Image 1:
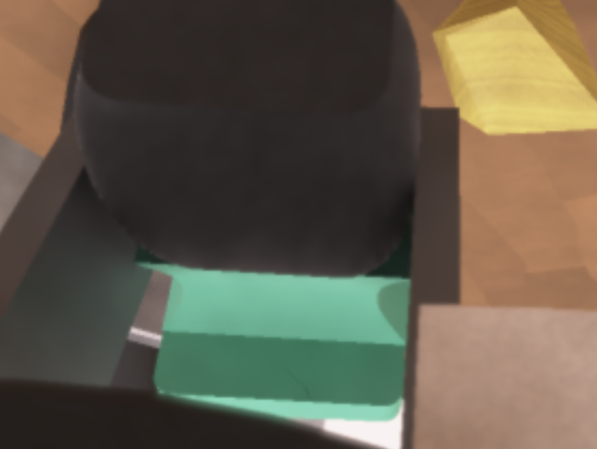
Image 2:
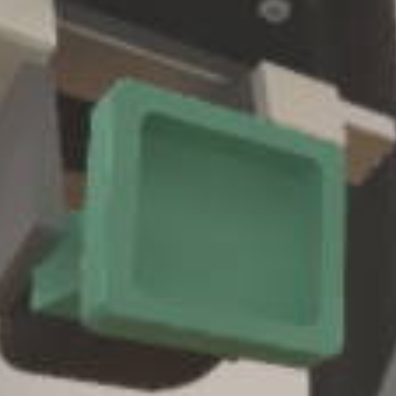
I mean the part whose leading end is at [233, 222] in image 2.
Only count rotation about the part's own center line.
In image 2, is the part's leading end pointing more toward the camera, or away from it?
Toward
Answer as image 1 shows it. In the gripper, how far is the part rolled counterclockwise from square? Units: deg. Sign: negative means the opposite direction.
0
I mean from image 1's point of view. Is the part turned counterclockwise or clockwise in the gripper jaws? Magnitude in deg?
0°
